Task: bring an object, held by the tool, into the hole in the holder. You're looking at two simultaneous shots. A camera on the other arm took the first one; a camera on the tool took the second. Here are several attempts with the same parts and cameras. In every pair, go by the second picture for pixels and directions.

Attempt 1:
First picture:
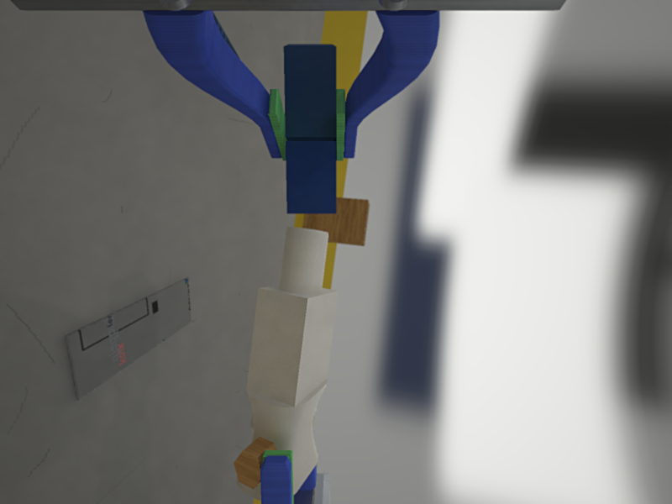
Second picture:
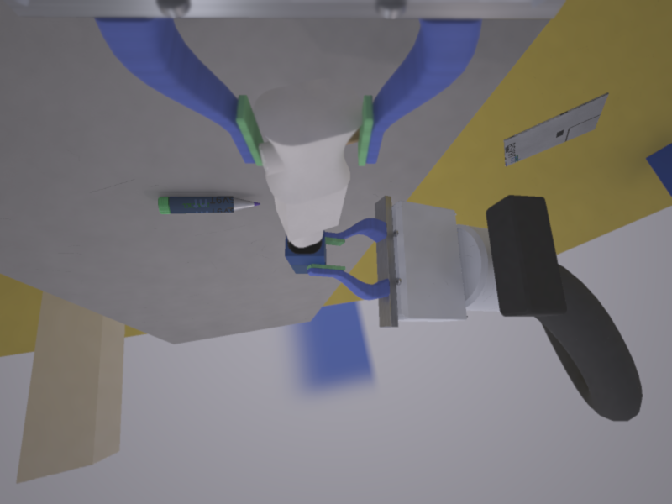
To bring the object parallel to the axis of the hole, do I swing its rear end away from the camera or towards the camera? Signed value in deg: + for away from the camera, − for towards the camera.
-5
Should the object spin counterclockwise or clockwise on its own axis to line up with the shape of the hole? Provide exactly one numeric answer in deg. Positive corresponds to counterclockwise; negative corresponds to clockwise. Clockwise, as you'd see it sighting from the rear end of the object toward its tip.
-23
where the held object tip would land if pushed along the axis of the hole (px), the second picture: [307, 239]

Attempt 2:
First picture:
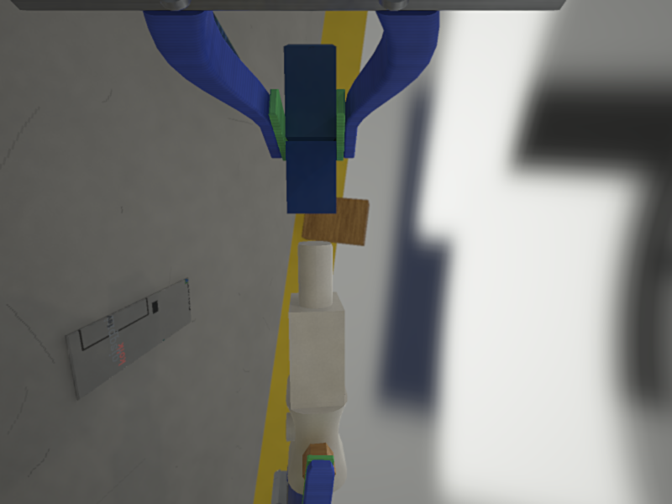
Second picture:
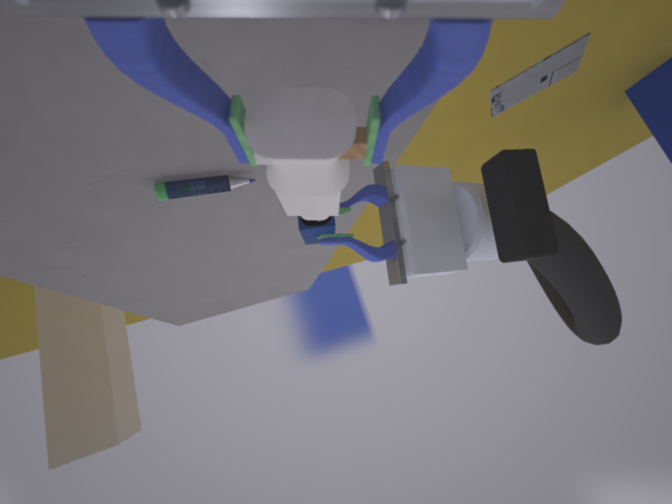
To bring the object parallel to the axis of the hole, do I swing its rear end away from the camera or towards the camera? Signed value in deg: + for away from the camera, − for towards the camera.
0
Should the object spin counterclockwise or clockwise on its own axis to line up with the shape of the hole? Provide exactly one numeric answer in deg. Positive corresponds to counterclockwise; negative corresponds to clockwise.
7
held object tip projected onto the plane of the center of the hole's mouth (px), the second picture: [316, 215]
